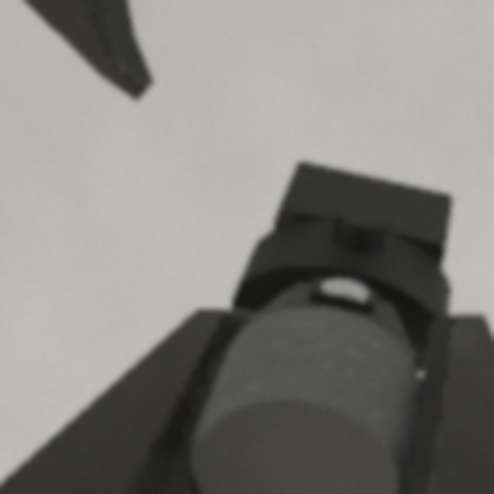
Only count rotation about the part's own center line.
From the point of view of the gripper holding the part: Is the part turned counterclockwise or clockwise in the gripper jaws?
clockwise
